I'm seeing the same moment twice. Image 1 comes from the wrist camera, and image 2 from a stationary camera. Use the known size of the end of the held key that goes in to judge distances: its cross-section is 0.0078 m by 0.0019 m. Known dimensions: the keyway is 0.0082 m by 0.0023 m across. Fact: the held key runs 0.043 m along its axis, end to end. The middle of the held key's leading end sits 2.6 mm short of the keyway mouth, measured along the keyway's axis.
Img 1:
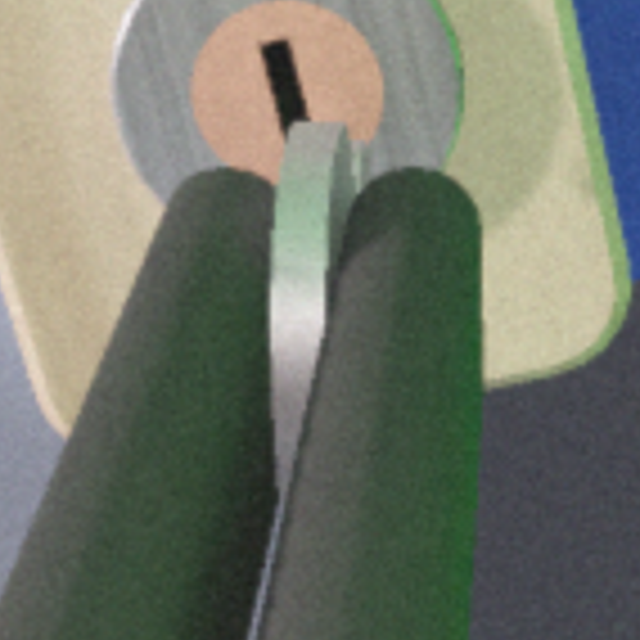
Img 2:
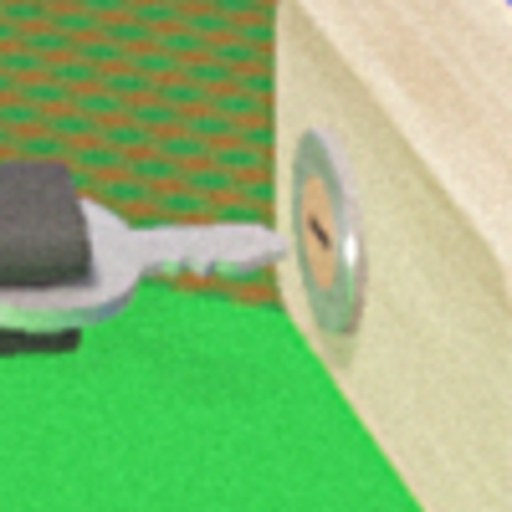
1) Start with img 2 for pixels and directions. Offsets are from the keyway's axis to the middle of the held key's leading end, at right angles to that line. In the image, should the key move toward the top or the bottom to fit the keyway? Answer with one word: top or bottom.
top

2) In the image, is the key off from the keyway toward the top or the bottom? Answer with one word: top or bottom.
bottom

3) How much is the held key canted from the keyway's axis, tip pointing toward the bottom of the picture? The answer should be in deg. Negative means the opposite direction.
4

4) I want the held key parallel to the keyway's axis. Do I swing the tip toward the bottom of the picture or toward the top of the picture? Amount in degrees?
Up, 4 degrees

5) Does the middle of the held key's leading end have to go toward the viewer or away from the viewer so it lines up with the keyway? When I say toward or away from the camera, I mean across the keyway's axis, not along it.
Toward

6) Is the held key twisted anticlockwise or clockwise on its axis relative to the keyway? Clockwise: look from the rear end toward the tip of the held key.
Clockwise
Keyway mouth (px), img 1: x=287, y=94
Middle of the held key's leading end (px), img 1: x=357, y=156
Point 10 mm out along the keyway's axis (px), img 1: x=279, y=133
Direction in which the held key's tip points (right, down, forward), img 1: [0.00, -0.37, 0.93]
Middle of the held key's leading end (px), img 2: x=287, y=248
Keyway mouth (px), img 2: x=319, y=232
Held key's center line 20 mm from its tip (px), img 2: x=126, y=256
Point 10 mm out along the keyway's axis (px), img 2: x=239, y=241
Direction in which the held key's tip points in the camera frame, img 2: [0.92, -0.06, 0.38]
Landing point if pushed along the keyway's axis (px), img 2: x=307, y=246
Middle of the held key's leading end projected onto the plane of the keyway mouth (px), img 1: x=358, y=146
